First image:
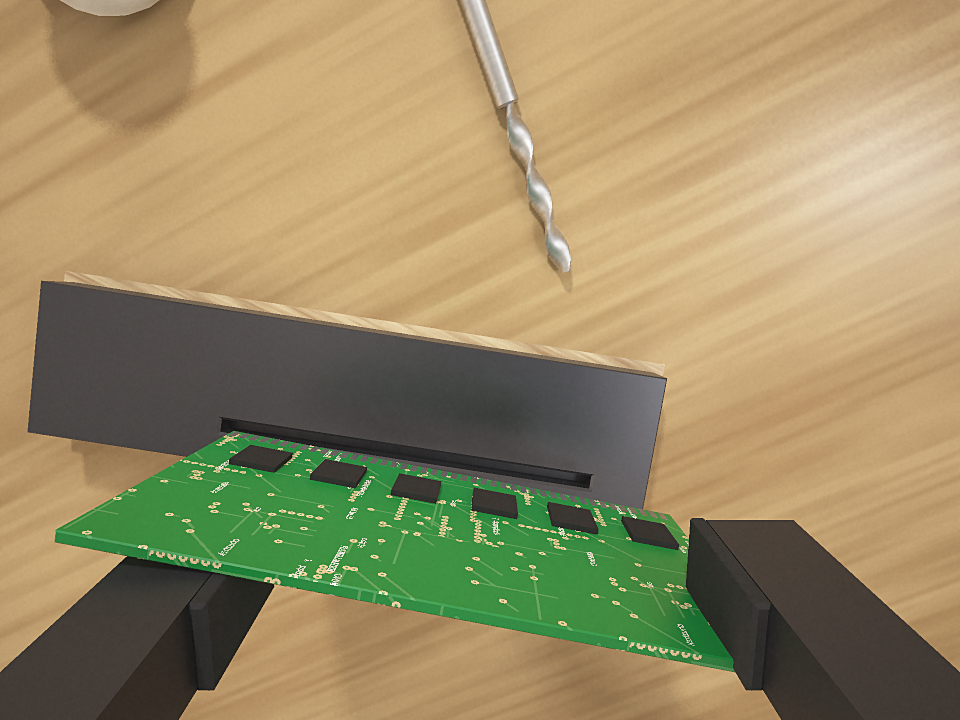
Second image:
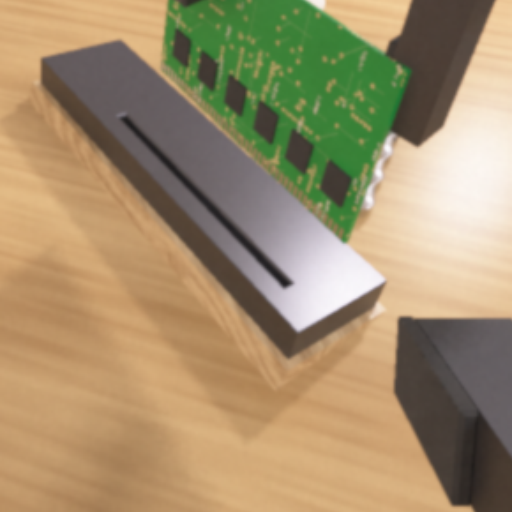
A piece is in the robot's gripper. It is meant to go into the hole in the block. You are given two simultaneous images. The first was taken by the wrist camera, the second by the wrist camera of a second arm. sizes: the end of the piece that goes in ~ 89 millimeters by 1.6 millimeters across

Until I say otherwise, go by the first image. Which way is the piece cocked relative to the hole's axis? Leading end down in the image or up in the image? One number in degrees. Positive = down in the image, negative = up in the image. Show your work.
Leading end at (451, 476)
50 mm back along its center line: (425, 594)
If it were straight, that would be at (431, 587)
The difference has a component of 7.0 px down in the image
At about 7.8 px/mm, that's 7.0 / 7.8 = 0.9 mm
Its rear end leans asin(0.9 / 50) = 1° that way, so its leading end points up in the image
Final answer: -1
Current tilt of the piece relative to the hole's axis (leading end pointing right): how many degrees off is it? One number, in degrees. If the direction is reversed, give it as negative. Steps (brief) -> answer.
Leading end at (451, 476)
50 mm back along its center line: (425, 594)
If it were straight, that would be at (431, 587)
The difference has a component of 5.1 px left
At about 8.11 px/mm, that's 5.1 / 8.11 = 0.6 mm
Its rear end leans asin(0.6 / 50) = 1° that way, so its leading end points right
Final answer: 1
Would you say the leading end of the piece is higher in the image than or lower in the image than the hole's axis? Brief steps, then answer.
Leading end at (451, 476), hole at (405, 454)
Gap along the axis ≈ 25.9 mm
Pushed straight in, it lands at (456, 446)
Its miss has a component of 7.9 px up in the image
Scale that way ≈ 4.07 px/mm
Offset = 7.9 / 4.07 = 1.9 mm
Final answer: Higher
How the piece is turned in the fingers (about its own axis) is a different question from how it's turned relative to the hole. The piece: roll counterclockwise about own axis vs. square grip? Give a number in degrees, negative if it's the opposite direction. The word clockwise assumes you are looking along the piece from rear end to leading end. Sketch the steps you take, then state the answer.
Across its leading end, its midline runs from (244, 436) to (657, 515)
Square in the fingers, that would run from (242, 475) to (662, 477)
So it's rolled about 11° clockwise
Final answer: -11
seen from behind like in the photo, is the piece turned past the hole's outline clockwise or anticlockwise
clockwise
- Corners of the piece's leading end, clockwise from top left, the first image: (244, 432), (658, 512), (657, 519), (243, 440)
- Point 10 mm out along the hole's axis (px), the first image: (400, 465)
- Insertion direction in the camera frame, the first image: [0.01, -0.09, 1.00]
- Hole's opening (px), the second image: (195, 190)
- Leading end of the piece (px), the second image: (242, 145)
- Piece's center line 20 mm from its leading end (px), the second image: (253, 89)
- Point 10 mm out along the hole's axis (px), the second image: (200, 166)
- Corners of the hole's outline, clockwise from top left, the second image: (119, 116), (126, 114), (290, 281), (282, 285)
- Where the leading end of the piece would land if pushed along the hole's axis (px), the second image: (227, 208)
